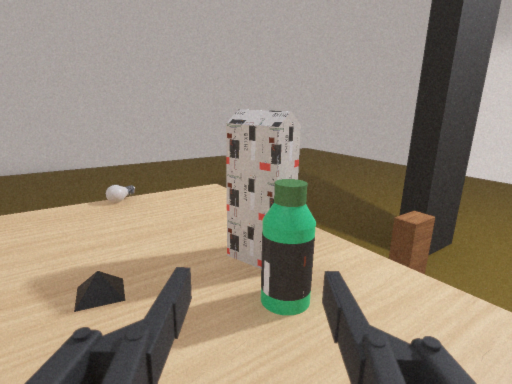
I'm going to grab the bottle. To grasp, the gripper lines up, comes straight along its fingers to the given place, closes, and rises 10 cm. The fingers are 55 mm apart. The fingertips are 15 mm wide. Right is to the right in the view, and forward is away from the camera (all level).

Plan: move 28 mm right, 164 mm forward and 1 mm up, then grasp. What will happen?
It's held firmly, and lifts cleanly.

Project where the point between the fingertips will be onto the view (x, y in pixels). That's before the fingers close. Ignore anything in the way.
(287, 184)

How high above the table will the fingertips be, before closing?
110 mm

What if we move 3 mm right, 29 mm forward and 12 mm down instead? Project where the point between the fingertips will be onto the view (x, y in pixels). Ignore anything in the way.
(262, 275)

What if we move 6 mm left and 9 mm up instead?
(242, 266)
